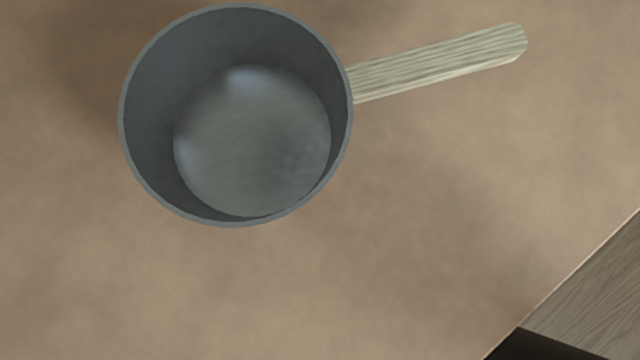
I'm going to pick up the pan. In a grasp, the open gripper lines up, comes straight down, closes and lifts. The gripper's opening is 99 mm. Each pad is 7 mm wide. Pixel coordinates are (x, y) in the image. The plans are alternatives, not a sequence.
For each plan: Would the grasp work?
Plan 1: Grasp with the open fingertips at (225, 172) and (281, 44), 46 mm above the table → No
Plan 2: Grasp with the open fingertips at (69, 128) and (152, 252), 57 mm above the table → No
